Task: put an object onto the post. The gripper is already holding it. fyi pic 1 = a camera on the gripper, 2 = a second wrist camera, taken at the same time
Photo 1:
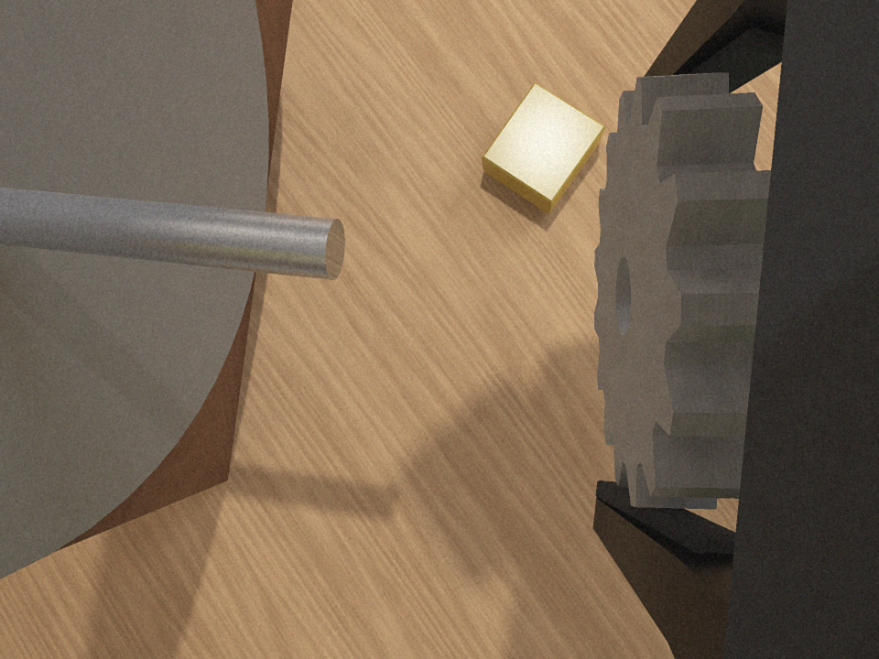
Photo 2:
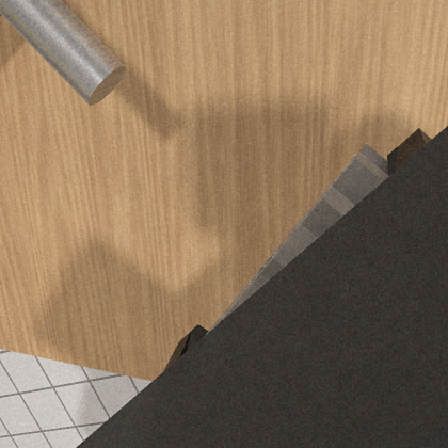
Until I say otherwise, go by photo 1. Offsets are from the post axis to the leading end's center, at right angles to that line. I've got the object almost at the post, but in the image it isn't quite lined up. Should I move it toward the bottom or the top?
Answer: top
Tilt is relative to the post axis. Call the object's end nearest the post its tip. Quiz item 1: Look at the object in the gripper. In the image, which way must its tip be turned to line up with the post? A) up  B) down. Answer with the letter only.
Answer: A
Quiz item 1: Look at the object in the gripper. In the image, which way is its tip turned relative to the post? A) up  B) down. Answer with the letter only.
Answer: B
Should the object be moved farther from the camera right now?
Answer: Yes
